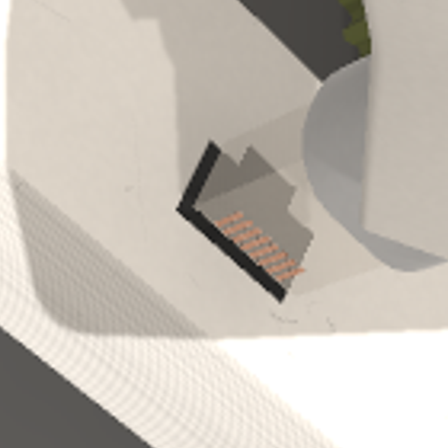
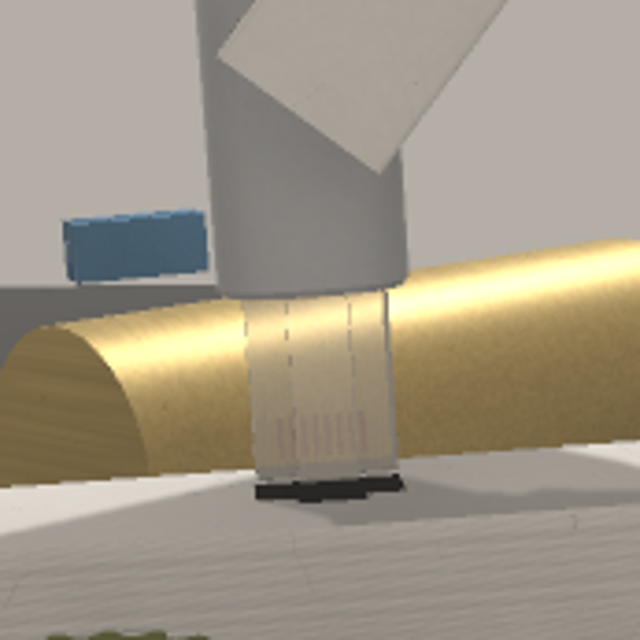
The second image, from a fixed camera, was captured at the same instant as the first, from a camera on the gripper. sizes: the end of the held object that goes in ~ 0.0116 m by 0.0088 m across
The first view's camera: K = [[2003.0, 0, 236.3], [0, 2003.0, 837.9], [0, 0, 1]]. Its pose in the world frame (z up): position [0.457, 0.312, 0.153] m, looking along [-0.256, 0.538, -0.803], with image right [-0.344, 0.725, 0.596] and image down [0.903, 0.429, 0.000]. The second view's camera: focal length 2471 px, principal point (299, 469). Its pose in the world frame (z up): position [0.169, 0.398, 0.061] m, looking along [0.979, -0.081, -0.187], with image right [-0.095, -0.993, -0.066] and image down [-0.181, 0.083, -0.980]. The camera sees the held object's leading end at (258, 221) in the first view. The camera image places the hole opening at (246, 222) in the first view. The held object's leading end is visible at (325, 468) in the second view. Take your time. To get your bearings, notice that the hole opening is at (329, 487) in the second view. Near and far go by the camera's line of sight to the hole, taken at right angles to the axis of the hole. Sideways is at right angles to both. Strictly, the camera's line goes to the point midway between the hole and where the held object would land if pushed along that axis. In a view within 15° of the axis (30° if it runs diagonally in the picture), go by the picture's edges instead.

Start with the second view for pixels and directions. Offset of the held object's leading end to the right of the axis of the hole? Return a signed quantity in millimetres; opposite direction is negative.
0
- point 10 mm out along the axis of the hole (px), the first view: (323, 191)
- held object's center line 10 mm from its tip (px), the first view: (336, 189)
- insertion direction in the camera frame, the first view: [-0.60, 0.00, 0.80]
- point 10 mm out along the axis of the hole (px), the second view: (321, 368)
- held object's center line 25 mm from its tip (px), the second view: (304, 165)
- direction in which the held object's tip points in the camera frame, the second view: [0.07, 0.98, 0.19]
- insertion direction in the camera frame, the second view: [0.07, 0.98, 0.19]
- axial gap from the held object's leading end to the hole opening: 2 mm
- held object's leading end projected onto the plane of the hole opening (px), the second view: (327, 487)
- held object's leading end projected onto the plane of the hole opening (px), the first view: (246, 225)
